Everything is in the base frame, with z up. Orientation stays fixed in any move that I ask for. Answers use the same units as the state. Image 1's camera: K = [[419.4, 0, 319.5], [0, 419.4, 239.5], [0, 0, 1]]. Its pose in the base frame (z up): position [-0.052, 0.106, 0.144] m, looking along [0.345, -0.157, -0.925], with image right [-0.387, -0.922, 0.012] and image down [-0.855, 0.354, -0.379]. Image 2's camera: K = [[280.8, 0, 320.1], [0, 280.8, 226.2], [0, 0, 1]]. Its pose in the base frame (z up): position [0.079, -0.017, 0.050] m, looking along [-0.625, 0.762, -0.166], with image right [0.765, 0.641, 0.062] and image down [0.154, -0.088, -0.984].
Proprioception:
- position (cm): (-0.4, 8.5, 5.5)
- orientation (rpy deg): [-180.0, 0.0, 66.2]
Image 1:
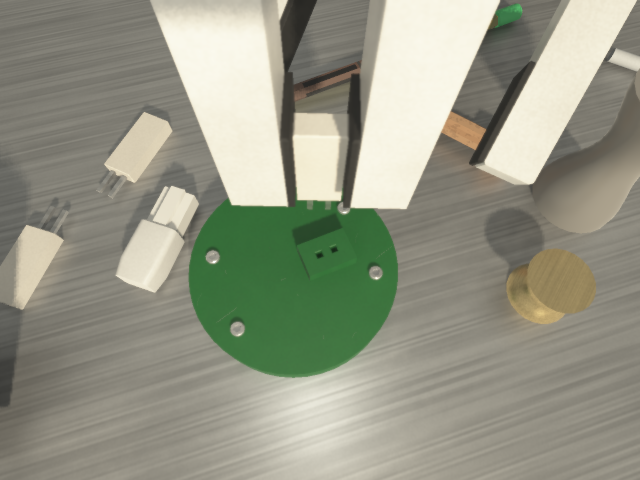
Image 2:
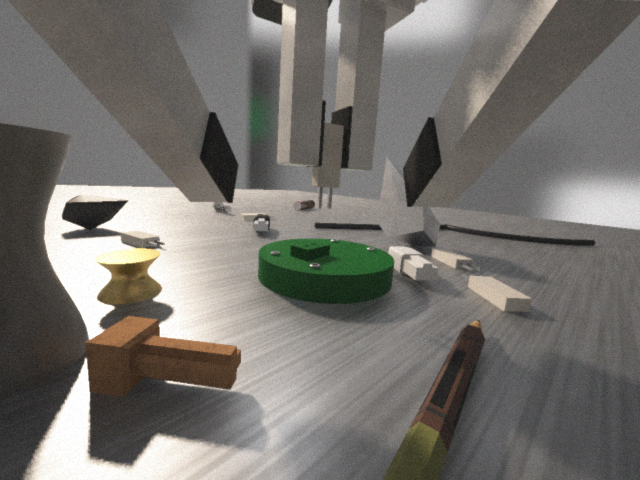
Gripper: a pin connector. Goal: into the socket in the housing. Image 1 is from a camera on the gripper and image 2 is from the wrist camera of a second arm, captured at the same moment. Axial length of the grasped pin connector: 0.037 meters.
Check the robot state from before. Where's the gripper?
(-0.4, 8.5, 5.5)

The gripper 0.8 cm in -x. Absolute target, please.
(-1.2, 8.5, 5.5)
